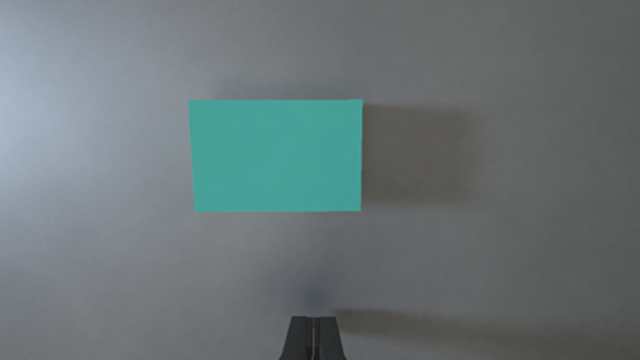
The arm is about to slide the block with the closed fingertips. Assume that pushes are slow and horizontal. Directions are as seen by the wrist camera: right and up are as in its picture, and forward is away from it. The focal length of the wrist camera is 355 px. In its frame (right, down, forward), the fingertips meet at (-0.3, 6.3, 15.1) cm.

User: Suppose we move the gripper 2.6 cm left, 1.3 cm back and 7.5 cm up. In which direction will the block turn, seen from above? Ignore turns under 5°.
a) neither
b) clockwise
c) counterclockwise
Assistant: b

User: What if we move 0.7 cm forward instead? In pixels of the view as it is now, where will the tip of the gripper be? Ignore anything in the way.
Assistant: (313, 321)
